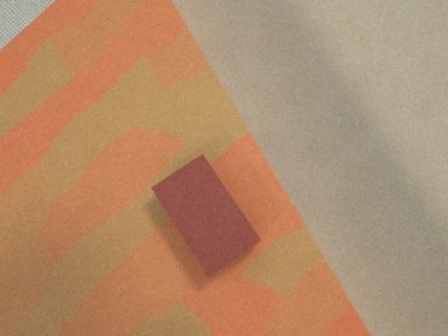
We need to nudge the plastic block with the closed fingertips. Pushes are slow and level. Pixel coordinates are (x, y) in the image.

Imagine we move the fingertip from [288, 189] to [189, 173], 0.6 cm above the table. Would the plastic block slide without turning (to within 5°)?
No.
